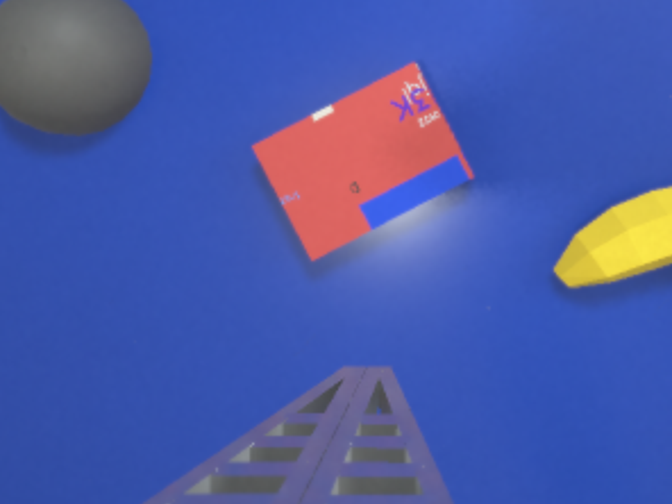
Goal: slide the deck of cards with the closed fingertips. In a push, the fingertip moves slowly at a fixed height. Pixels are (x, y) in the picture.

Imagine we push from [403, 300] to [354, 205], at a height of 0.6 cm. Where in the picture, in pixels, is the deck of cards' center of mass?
[366, 160]

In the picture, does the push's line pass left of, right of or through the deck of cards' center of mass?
Left of it

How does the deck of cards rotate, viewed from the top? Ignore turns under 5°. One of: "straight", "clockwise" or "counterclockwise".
clockwise
